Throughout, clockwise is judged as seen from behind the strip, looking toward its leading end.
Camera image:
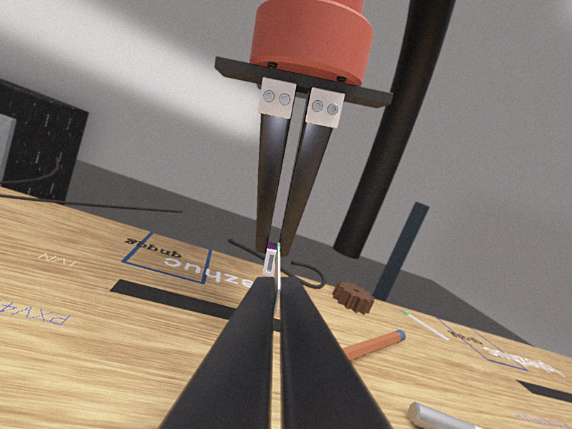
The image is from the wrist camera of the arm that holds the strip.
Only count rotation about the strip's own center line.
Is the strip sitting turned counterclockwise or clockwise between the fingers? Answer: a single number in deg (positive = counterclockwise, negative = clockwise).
-9

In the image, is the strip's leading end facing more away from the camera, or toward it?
Away
